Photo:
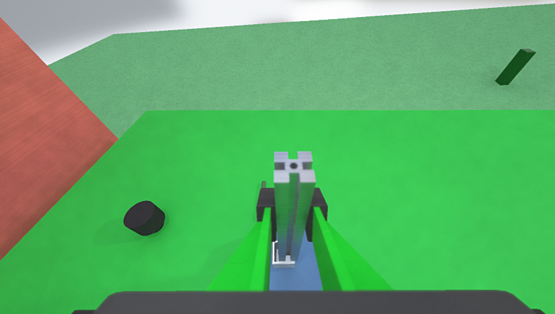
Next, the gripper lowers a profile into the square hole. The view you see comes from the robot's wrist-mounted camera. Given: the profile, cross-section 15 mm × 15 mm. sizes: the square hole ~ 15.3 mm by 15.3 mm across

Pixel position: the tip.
(287, 251)
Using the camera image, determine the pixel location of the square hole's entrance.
(283, 251)
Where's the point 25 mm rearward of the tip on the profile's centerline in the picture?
(288, 241)
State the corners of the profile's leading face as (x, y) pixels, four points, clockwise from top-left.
(278, 241), (296, 241), (297, 261), (278, 261)
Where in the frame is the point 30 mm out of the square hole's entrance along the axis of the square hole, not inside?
(280, 239)
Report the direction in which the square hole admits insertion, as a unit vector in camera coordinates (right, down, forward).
[0.09, 0.66, 0.74]
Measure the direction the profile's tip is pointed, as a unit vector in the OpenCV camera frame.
[0.02, 0.66, 0.75]
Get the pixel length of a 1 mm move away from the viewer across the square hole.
1.3
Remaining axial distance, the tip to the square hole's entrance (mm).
Unclear from this far: probably 0 to 18 mm. A closer look would help.
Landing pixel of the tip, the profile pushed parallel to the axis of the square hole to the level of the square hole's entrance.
(287, 251)
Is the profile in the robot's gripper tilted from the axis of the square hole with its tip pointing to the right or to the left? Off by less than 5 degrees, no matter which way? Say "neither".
neither
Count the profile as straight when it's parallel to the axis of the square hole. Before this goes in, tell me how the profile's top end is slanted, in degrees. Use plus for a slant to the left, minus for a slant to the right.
-4°
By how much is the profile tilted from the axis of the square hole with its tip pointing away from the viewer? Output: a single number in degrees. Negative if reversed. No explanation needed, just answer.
+1
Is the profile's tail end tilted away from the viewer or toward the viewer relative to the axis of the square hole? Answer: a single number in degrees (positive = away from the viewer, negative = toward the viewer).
-1
